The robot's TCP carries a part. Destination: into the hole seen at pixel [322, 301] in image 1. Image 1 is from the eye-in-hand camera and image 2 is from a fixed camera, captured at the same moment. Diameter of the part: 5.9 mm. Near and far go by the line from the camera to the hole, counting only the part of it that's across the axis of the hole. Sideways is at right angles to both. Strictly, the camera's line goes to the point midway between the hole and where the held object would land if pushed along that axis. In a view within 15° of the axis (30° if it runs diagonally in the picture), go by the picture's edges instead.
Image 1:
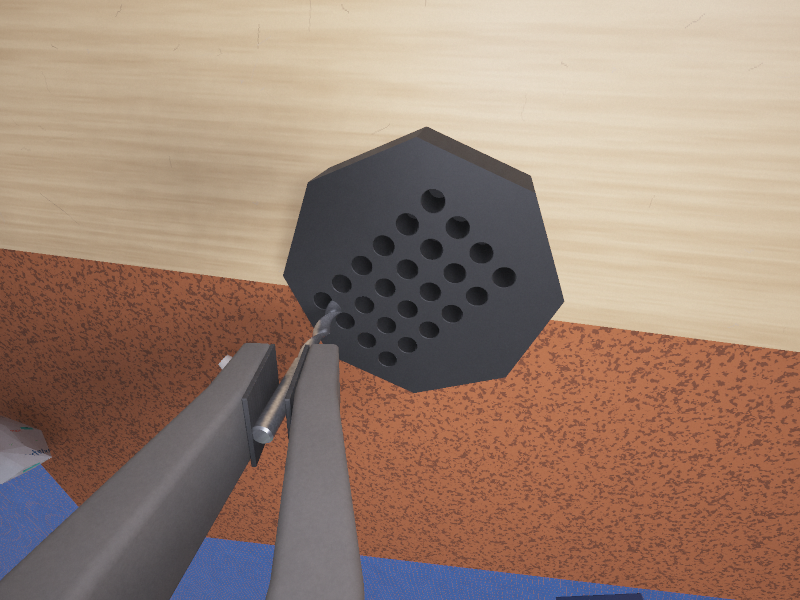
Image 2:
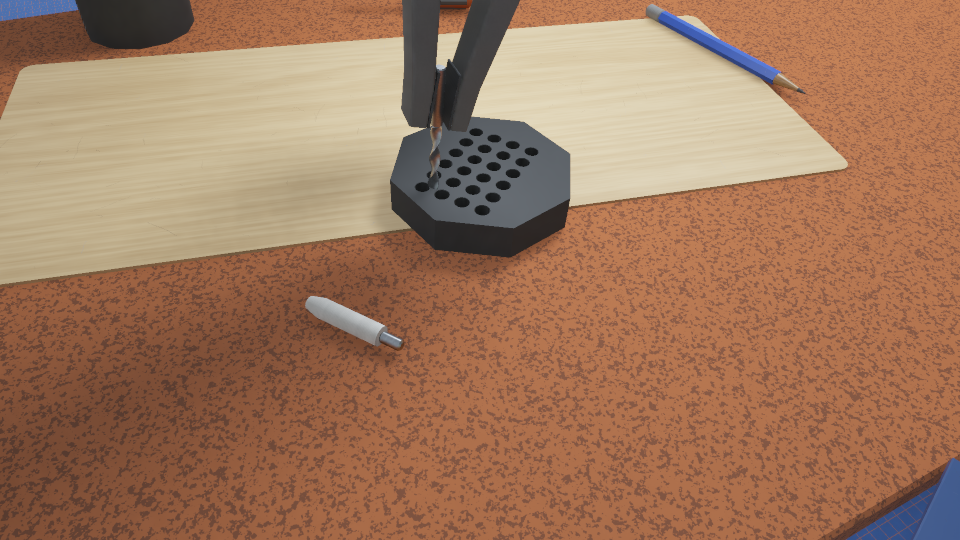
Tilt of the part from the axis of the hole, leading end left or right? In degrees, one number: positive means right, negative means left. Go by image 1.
-1
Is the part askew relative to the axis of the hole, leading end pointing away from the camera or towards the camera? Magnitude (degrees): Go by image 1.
Away, 4°
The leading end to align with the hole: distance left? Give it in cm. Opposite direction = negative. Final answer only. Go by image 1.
0.53
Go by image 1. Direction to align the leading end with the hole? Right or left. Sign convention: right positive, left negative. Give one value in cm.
-0.53
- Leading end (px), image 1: [336, 306]
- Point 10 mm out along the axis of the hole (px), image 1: [313, 314]
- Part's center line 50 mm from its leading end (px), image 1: [286, 392]
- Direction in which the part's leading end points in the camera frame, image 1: [0.14, -0.47, 0.87]
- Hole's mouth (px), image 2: [422, 186]
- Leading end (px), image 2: [433, 187]
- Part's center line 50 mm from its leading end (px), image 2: [437, 99]
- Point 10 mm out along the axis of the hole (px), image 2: [422, 171]
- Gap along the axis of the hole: 0.03 cm
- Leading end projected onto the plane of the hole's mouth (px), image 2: [433, 187]
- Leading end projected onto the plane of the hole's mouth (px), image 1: [336, 305]
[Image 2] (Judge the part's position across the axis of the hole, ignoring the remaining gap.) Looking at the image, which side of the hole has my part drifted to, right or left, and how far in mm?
Right, 5.5 mm
